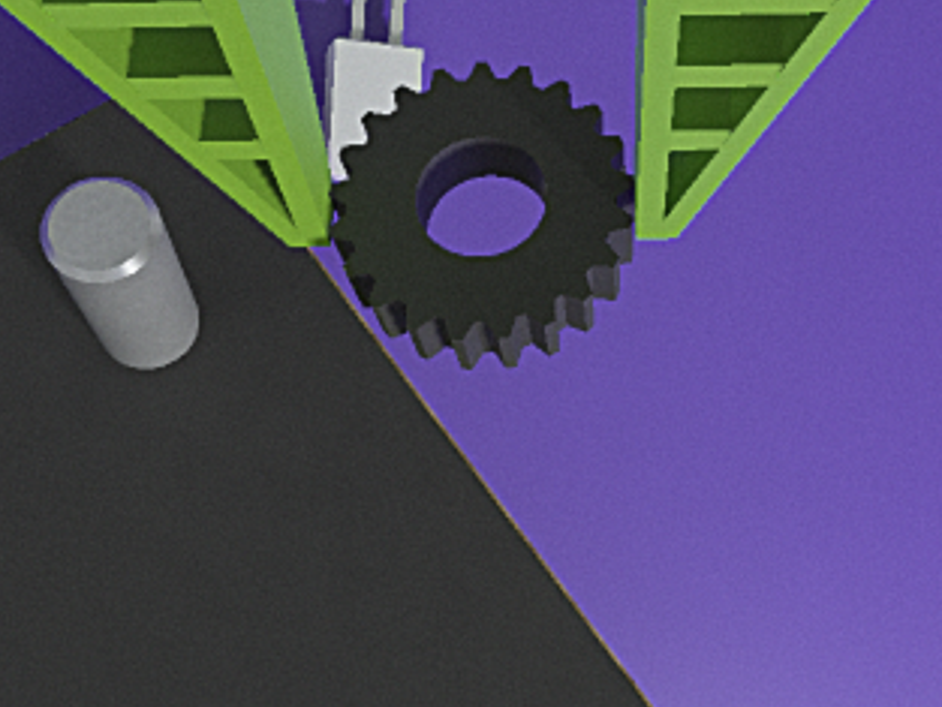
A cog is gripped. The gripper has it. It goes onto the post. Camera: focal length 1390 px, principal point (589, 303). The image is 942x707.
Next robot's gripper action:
Tilt the cog's back end 8° right and 2° to the near side, pivoting on its leading end. Shift the cog 33.2 mm left and 9.7 mm to the far side. Then slide it straight on.
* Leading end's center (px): (489, 232)
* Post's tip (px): (99, 225)
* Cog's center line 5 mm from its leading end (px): (483, 208)
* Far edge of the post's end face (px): (92, 181)
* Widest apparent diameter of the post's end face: 103 px
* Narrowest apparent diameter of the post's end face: 88 px
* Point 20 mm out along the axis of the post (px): (44, 118)
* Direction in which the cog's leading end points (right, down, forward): [0.03, 0.36, 0.93]
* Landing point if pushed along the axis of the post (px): (486, 256)
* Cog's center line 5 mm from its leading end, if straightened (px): (492, 208)
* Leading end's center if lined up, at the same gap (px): (85, 199)
